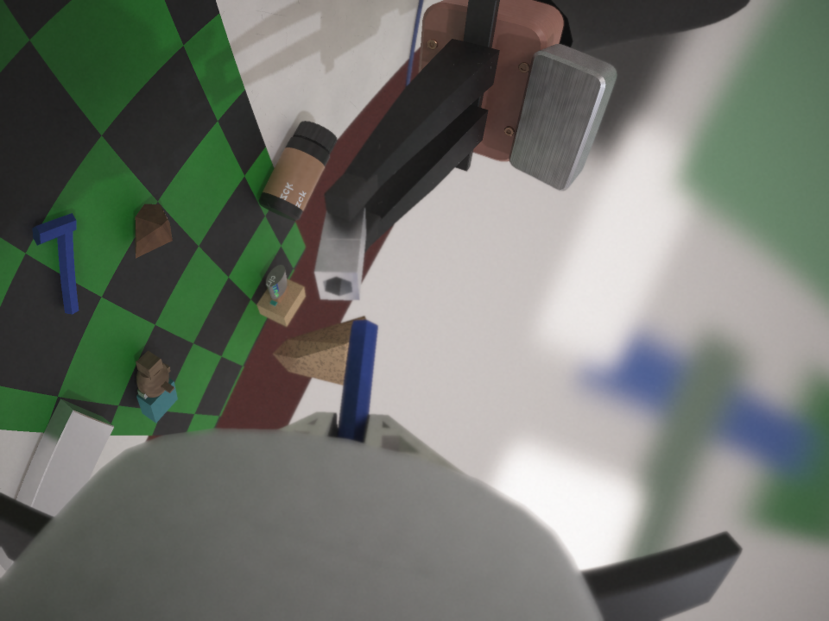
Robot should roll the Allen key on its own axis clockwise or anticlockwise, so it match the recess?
anticlockwise
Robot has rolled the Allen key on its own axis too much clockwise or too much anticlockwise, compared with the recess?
clockwise
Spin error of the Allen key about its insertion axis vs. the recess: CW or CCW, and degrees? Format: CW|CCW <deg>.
CW 13
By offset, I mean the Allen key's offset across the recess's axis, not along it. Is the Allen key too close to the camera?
No.
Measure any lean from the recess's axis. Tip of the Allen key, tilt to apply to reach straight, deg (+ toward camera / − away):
-5°
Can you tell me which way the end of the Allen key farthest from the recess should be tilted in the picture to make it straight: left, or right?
Right
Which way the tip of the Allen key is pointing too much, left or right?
It points too much to the right.
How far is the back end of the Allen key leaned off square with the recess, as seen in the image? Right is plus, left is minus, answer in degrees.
-3°
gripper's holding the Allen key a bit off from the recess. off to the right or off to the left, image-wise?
to the right
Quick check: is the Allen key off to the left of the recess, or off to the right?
It's off to the right.
